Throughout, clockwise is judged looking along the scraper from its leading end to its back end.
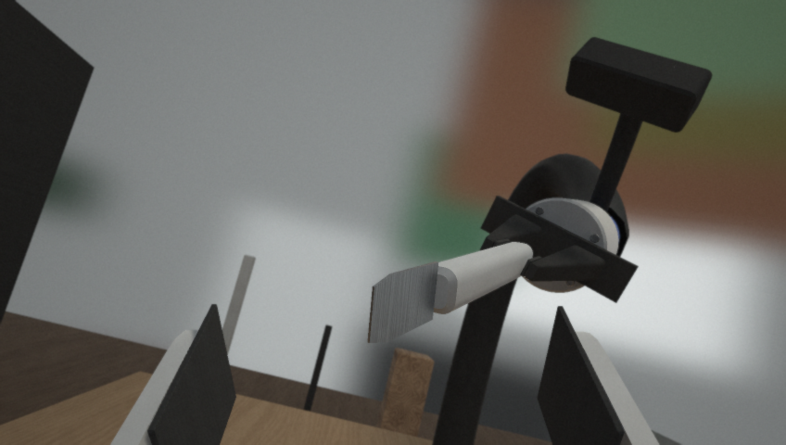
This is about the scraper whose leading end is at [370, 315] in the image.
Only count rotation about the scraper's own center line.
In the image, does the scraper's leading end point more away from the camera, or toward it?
Toward

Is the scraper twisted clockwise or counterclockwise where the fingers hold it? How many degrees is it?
20° counterclockwise
